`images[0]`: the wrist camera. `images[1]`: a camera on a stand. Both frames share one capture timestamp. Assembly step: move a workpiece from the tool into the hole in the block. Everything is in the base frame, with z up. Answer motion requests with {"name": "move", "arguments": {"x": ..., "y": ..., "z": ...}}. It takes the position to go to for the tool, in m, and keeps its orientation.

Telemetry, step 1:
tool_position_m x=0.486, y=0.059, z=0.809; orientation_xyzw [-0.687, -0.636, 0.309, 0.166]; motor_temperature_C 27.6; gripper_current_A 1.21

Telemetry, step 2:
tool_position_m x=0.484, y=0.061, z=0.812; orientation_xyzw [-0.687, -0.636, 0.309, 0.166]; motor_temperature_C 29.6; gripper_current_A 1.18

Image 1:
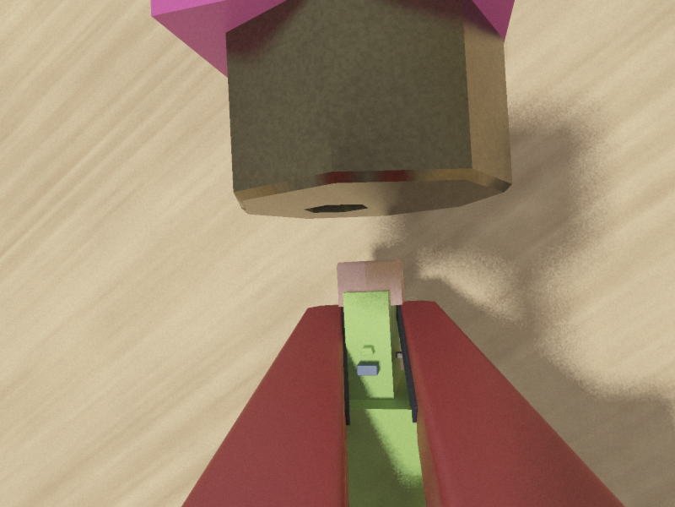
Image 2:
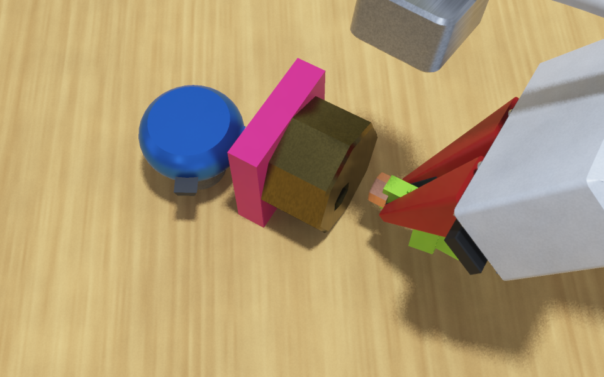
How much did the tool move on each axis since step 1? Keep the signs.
x=-0.002, y=0.002, z=0.003
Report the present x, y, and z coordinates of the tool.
x=0.484, y=0.061, z=0.812
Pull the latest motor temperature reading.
29.6 C
